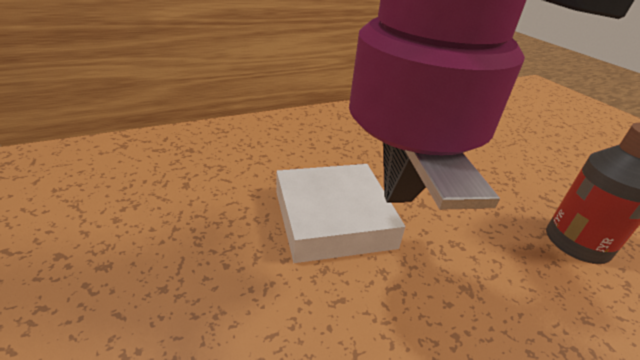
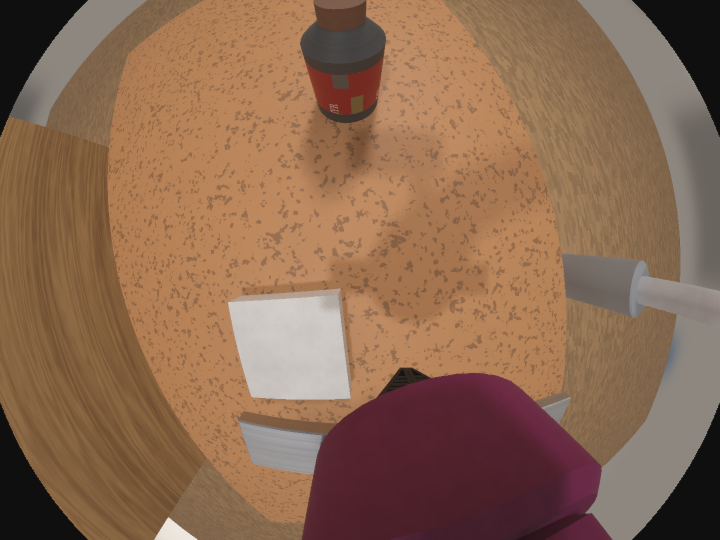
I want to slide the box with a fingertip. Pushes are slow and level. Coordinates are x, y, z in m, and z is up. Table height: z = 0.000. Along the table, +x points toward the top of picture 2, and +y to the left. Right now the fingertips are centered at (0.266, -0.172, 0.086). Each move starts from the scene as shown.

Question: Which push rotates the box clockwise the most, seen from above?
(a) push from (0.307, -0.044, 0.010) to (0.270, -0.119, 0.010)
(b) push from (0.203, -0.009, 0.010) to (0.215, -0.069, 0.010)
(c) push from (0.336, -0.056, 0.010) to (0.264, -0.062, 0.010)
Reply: (a)

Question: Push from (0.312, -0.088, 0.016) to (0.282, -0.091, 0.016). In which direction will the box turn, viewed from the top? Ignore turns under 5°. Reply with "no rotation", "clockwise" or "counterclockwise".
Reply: no rotation

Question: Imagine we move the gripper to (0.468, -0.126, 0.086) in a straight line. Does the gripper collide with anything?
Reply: Yes.

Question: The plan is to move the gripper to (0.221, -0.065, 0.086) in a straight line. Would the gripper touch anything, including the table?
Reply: No.
